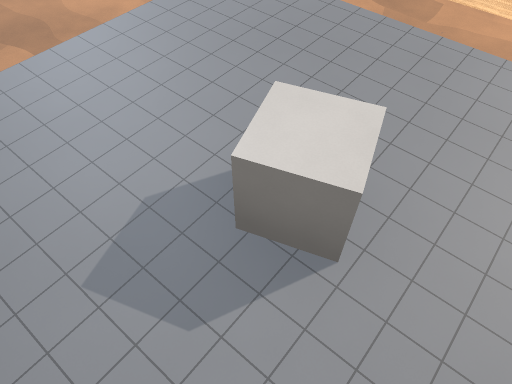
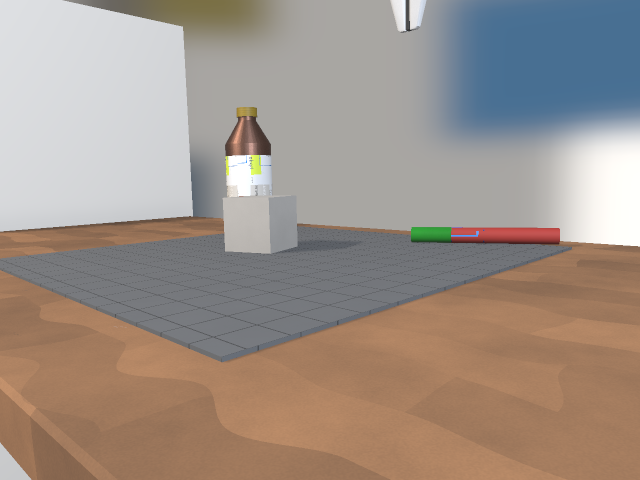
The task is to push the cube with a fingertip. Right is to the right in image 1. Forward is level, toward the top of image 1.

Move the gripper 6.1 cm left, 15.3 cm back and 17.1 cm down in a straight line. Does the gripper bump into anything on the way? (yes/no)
yes
